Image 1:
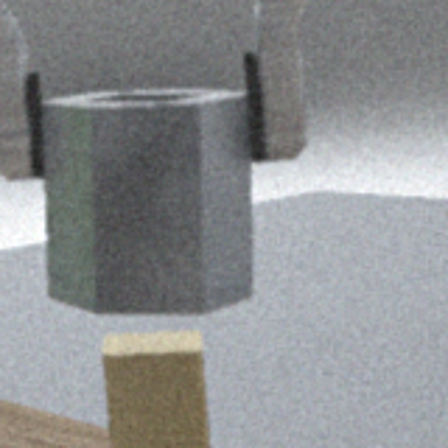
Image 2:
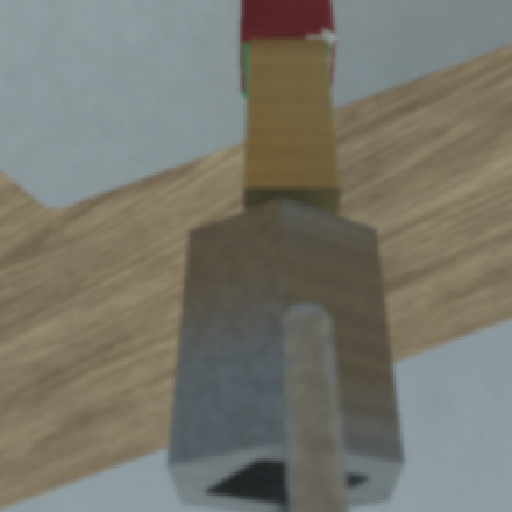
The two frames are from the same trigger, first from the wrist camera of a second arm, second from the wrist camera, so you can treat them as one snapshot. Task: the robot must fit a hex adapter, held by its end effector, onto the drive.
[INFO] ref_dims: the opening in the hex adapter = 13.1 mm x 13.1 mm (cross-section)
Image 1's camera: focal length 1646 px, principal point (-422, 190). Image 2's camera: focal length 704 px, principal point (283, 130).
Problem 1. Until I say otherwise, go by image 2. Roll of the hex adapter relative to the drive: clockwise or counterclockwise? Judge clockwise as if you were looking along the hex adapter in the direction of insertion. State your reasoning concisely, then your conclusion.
Across its leading end, its midline runs from (195, 230) to (362, 280)
Matched to the drive, that would run from (186, 257) to (378, 256)
So it's rolled about 29° clockwise
=> clockwise
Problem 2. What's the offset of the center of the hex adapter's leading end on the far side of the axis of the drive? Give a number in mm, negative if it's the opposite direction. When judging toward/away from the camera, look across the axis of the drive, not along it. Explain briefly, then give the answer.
Image 2: leading end at (282, 256), drive at (291, 217)
Image 1: leading end at (148, 298), drive at (152, 342)
Let g be the gap along the axis, d the offset away from image 2's camera, and s the offset to the right in image 2
s ≈ -1.2 mm
In image 2 it looks 5.0 mm out along the axis: 0.79 g + 0.62 d = 5.0
In image 1 it looks 0.1 mm across the axis (right is positive): 1.0 d - 0.01 s = 0.1
Solving: g = 6.3 mm, d = 0.1 mm
=> 0.1
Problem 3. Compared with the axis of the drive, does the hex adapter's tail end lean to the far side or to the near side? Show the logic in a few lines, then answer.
Leading end at (282, 256)
20 mm back along its center line: (284, 415)
If it were straight, that would be at (285, 411)
The difference has a component of 4.2 px to the far side
At about 3.9 px/mm, that's 4.2 / 3.9 = 1.1 mm
Its tail end leans asin(1.1 / 20) = 3° that way, so its leading end points to the near side
=> far side
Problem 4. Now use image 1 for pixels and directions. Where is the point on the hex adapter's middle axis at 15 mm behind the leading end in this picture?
(146, 188)
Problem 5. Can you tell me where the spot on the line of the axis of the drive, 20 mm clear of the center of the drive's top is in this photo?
(139, 196)
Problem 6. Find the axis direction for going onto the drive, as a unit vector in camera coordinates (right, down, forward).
[0.12, 0.99, 0.10]
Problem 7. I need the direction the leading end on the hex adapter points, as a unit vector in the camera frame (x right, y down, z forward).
[0.07, 0.99, 0.12]
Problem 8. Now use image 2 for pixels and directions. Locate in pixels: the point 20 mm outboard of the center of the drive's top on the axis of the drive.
(295, 356)
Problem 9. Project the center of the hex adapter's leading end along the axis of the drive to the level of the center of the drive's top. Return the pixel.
(282, 217)
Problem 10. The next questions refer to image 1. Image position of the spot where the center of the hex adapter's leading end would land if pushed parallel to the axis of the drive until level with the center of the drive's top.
(152, 344)
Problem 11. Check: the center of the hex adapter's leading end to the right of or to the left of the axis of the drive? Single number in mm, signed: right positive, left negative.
0.1
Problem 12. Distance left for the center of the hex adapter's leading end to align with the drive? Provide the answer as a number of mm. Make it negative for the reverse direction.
0.1
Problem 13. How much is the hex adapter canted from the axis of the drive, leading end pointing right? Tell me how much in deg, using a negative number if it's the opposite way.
-3
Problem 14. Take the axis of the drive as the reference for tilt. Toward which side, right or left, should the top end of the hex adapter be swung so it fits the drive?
left
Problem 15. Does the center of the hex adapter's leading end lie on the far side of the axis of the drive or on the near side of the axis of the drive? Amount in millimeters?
near side, 1.2 mm
